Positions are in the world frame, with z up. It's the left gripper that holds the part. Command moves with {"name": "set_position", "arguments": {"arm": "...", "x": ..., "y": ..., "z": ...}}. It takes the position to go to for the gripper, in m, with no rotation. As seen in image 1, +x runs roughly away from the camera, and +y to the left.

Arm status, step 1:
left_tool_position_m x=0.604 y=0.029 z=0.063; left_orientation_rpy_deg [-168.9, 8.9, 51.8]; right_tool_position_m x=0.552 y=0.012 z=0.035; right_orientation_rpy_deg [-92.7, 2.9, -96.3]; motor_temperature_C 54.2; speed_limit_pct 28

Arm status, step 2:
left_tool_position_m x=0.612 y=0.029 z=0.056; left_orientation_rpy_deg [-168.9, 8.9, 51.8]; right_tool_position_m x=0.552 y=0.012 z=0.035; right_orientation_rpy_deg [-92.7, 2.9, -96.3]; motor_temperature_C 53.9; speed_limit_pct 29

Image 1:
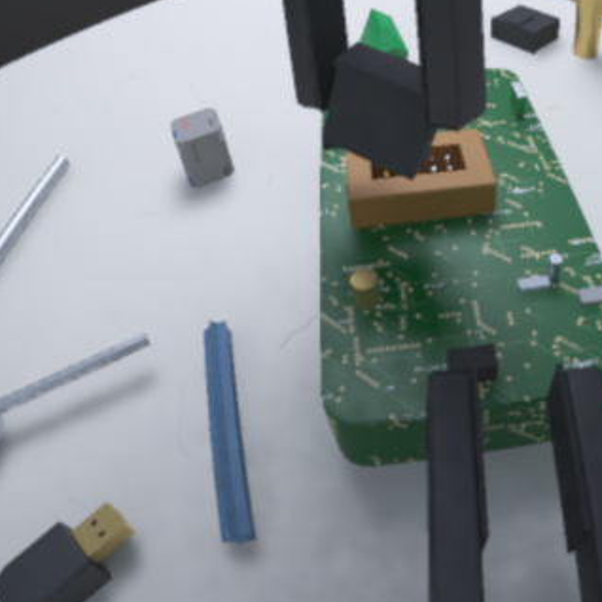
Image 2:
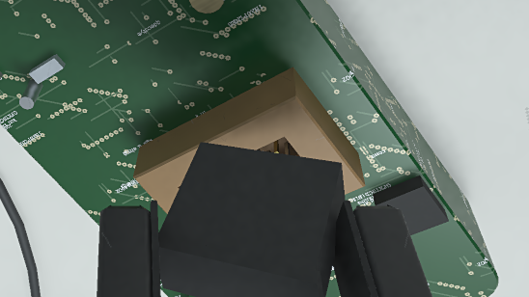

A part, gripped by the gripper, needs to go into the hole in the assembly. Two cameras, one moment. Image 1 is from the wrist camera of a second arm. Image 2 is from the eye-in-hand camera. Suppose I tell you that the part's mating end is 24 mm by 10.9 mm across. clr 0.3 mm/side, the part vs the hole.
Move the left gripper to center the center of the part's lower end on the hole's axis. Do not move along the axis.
{"name": "set_position", "arguments": {"arm": "left", "x": 0.620, "y": 0.018, "z": 0.056}}

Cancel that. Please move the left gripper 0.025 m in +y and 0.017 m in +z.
{"name": "set_position", "arguments": {"arm": "left", "x": 0.612, "y": 0.054, "z": 0.073}}
